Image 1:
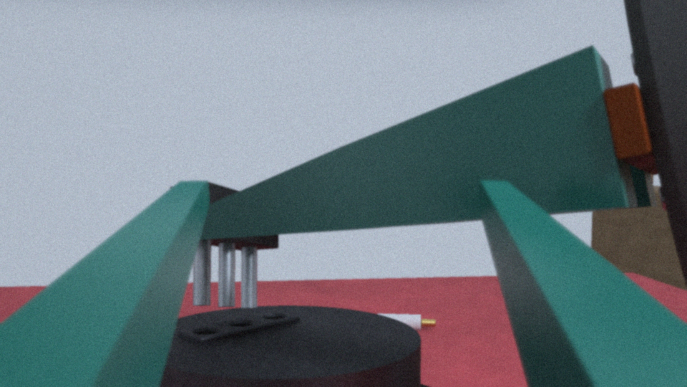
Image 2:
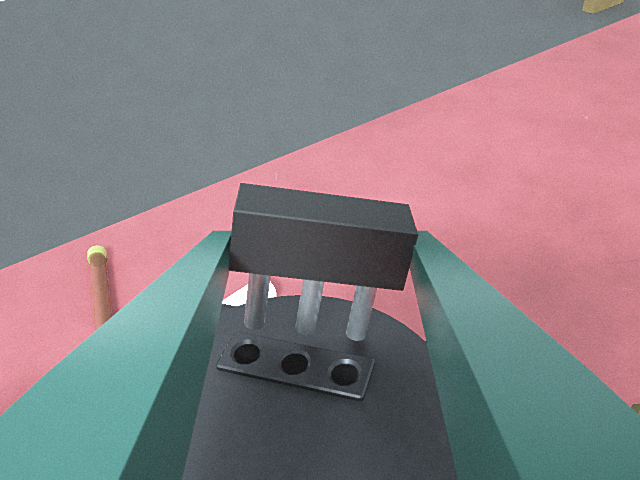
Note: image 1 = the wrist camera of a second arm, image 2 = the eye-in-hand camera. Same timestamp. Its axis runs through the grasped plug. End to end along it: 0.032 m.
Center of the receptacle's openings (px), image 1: [241, 323]
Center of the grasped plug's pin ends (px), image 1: [226, 306]
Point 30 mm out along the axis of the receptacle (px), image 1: [240, 216]
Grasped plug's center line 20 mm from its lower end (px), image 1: [227, 237]
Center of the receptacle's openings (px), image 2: [294, 361]
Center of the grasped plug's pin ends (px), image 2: [305, 328]
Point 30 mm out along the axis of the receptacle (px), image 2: [278, 262]
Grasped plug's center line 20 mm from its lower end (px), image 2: [317, 257]
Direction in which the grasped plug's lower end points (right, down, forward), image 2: [-0.15, 0.85, 0.50]
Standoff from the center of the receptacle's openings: 3.4 mm
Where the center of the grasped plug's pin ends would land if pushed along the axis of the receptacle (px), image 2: [306, 338]
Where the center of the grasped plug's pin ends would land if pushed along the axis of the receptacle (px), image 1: [226, 318]
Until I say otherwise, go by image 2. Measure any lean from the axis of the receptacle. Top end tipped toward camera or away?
away
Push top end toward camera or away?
toward
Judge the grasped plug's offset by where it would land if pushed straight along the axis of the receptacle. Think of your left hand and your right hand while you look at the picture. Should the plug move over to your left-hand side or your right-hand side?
It should move over to the left-hand side.
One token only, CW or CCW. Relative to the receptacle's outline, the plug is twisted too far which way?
CCW
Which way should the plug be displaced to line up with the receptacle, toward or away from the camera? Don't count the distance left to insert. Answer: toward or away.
toward
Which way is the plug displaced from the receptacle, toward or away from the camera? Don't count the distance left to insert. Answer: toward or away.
away
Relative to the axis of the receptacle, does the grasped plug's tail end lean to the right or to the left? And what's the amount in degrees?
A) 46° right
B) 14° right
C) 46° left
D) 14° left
B
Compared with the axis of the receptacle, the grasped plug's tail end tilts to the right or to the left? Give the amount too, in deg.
Right, 14°
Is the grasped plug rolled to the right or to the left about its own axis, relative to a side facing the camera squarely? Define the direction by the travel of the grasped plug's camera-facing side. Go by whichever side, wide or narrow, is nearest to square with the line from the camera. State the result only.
Right
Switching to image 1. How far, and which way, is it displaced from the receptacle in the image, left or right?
4.1 mm left
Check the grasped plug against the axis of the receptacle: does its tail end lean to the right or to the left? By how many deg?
Right, 1°
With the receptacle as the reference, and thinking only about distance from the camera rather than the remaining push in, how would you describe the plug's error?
Further from the camera than the target
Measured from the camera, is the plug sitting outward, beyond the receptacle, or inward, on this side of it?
Outward
